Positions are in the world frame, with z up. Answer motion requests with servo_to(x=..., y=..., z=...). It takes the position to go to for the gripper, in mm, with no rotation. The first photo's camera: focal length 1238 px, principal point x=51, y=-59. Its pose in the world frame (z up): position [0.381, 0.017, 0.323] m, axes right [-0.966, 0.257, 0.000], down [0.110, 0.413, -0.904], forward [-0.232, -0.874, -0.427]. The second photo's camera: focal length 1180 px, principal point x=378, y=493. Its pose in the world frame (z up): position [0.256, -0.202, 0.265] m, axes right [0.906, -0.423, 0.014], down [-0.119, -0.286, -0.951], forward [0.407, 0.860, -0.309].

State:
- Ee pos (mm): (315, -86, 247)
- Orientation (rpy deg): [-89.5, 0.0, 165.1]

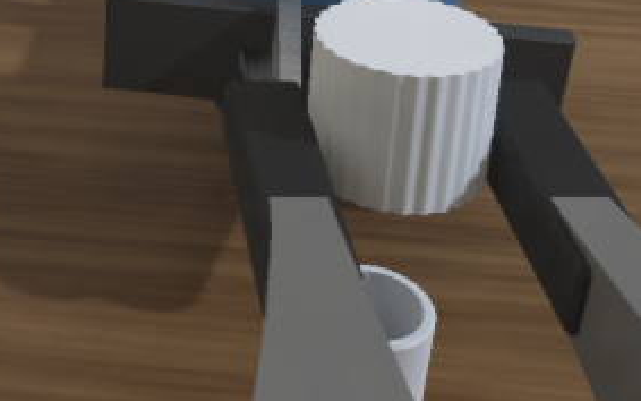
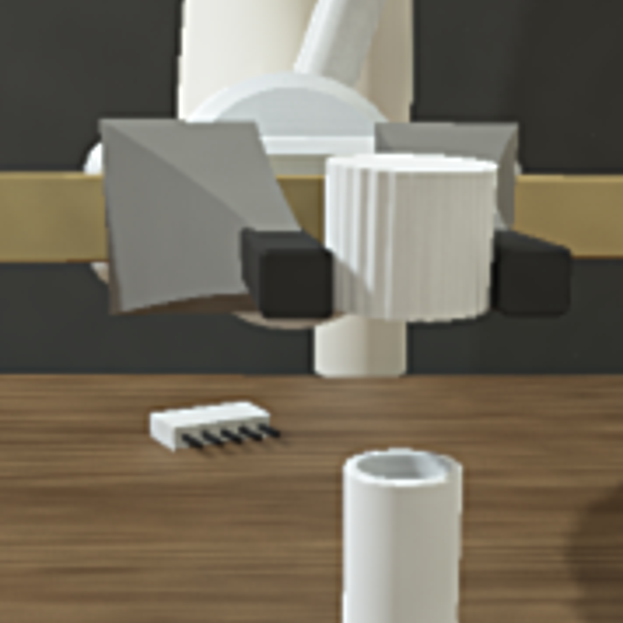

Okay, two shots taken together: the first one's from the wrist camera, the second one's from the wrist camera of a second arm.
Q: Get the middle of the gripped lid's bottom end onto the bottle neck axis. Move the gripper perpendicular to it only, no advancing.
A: servo_to(x=315, y=-86, z=247)
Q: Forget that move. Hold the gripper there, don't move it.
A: servo_to(x=315, y=-86, z=247)
